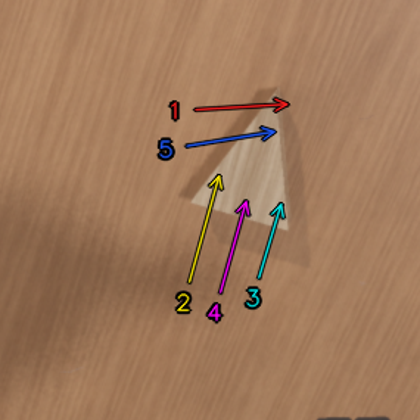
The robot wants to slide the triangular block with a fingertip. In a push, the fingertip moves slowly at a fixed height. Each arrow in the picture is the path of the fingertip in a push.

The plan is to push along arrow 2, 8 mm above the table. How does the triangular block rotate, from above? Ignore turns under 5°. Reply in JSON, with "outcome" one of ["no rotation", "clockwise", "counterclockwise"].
{"outcome": "clockwise"}
